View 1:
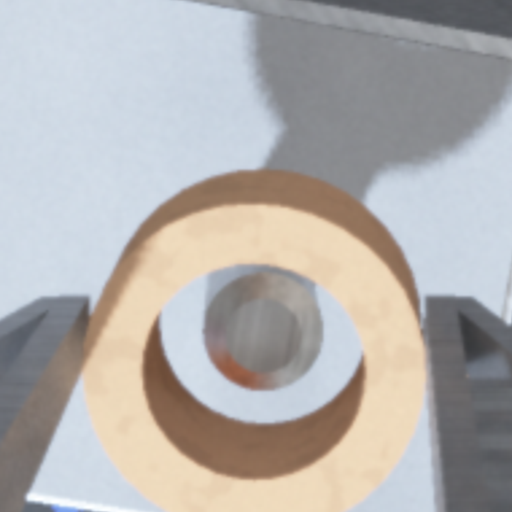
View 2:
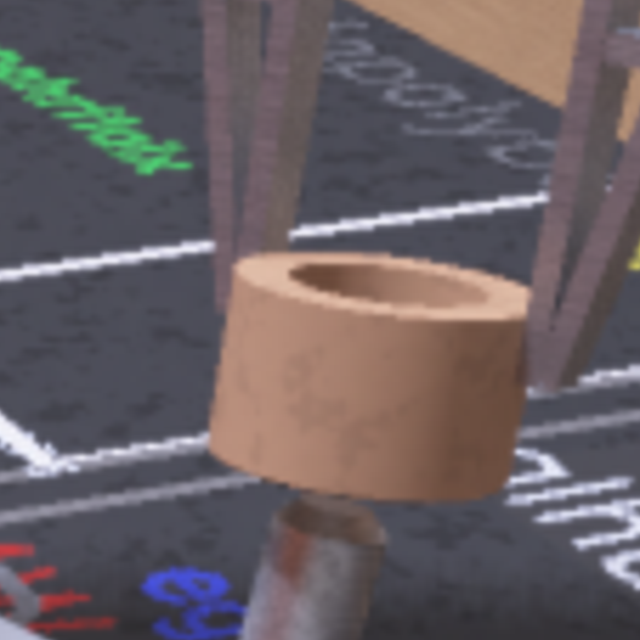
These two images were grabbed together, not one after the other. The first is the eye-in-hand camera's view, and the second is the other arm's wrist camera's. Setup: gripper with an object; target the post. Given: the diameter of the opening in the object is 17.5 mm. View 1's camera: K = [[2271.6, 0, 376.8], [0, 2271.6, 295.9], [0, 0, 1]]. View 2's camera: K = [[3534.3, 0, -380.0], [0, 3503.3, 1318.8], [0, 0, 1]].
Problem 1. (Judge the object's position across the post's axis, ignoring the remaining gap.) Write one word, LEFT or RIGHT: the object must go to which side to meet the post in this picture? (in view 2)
LEFT
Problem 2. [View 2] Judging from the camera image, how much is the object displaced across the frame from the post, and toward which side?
0.8 mm toward the right
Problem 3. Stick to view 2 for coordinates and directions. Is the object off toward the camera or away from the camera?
away from the camera
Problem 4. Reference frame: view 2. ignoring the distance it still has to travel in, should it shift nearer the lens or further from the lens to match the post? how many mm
nearer the lens, 1.5 mm
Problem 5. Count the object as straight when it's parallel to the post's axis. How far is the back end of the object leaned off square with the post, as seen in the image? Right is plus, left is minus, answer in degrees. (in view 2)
-5°
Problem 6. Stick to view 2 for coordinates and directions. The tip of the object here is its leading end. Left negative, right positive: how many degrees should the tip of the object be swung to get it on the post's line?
-5°
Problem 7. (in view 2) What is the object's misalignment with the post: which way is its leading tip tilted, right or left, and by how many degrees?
Right, 5 degrees
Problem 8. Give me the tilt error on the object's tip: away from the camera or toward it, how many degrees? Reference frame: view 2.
Away from the camera, 2°
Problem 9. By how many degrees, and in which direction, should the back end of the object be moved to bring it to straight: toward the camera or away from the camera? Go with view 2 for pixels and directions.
2°, away from the camera
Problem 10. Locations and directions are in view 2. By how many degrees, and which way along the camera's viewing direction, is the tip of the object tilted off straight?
2° away from the camera
